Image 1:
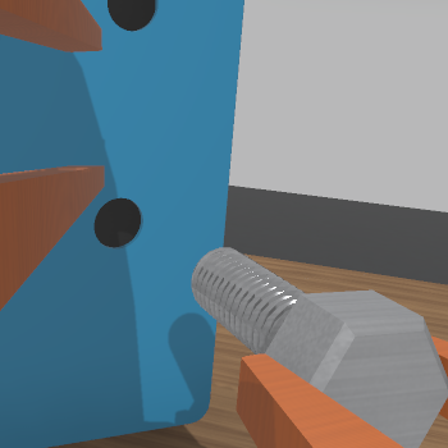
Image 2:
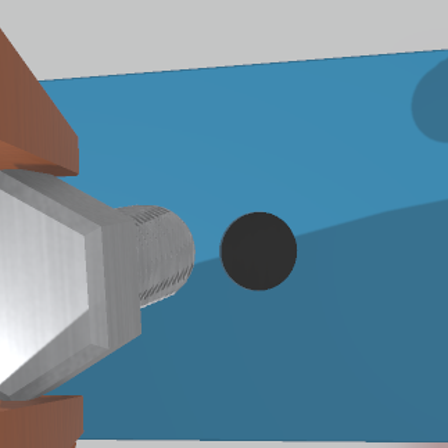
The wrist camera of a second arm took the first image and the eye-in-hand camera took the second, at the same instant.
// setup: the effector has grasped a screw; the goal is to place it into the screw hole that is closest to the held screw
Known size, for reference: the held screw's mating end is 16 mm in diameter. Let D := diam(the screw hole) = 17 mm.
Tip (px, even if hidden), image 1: [220, 278]
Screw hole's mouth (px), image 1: [118, 223]
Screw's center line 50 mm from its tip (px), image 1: [344, 372]
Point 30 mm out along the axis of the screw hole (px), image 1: [156, 251]
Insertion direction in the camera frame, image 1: [-0.39, -0.15, 0.91]
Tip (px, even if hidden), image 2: [150, 252]
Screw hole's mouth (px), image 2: [257, 251]
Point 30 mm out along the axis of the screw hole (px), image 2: [227, 250]
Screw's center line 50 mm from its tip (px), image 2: [34, 283]
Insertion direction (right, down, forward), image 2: [0.28, -0.06, 0.96]
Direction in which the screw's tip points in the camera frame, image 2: [0.30, -0.15, 0.94]
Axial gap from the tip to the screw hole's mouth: 67.2 mm
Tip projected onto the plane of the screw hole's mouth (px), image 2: [236, 253]
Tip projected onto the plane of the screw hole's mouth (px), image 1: [118, 209]
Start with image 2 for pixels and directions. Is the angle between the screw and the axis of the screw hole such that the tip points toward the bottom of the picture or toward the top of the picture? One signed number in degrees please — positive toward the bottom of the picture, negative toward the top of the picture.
-5
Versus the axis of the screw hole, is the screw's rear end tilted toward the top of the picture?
No
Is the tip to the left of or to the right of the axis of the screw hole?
Left
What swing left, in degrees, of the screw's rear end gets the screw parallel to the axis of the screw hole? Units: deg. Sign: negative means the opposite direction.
-1
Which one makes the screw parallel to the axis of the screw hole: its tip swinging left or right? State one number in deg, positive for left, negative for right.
+1
